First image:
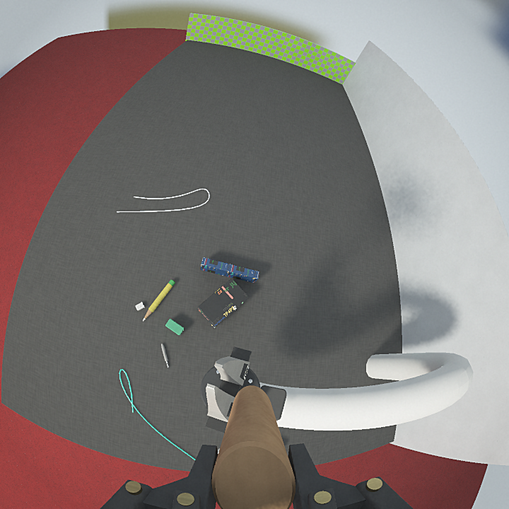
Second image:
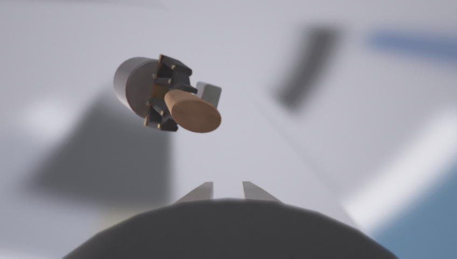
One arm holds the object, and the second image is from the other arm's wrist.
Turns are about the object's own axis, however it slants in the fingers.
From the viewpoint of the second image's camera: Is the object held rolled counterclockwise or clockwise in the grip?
clockwise
